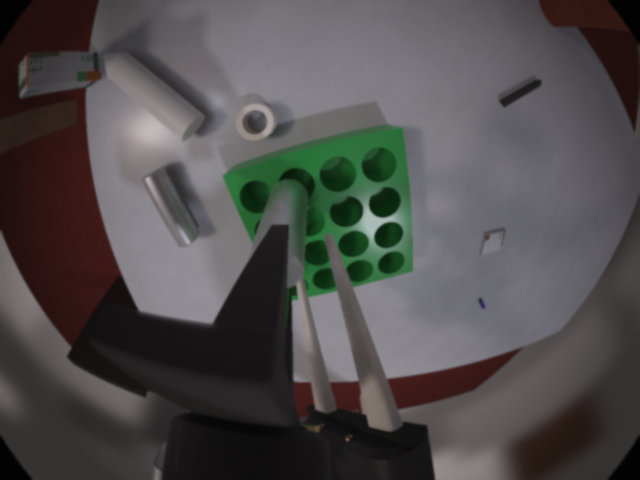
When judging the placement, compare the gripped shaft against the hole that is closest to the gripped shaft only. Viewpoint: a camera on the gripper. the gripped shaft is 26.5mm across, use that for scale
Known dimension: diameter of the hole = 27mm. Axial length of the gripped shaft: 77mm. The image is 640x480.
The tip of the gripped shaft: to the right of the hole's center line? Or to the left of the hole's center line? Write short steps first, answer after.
Leading end at (289, 195), hole at (296, 185)
Gap along the axis ≈ 5.7 mm
Pushed straight in, it lands at (290, 192)
Its miss has a component of 5.3 px to the left
Scale that way ≈ 1.36 px/mm
Offset = 5.3 / 1.36 = 3.9 mm
Answer: left

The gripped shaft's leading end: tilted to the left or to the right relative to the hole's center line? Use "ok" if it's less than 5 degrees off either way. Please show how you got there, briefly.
Leading end at (289, 195)
30 mm back along its center line: (284, 217)
If it were straight, that would be at (286, 213)
The difference has a component of 1.4 px to the left
At about 1.65 px/mm, that's 1.4 / 1.65 = 0.8 mm
Its back end leans asin(0.8 / 30) = 2° that way, so its leading end points to the right
Answer: ok

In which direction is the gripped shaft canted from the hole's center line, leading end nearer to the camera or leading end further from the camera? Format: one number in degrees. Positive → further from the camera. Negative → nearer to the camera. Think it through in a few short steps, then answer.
If it were straight, the gripped shaft would be seen about 22° from end-on
It's seen about 27° from end-on
Its back end leans 27 - 22 = 5° further from the camera, so its leading end points nearer to the camera
Answer: -5

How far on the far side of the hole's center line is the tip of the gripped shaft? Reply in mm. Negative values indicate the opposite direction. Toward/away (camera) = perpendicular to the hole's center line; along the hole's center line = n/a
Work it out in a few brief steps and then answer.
Leading end at (289, 195), hole at (296, 185)
Gap along the axis ≈ 5.7 mm
Pushed straight in, it lands at (290, 192)
Its miss has a component of 7.3 px further from the camera
Scale that way ≈ 1.28 px/mm
Offset = 7.3 / 1.28 = 5.7 mm
Answer: 5.7
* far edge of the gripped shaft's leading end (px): (288, 208)
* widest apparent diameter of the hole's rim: 37 px
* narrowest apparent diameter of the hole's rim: 34 px
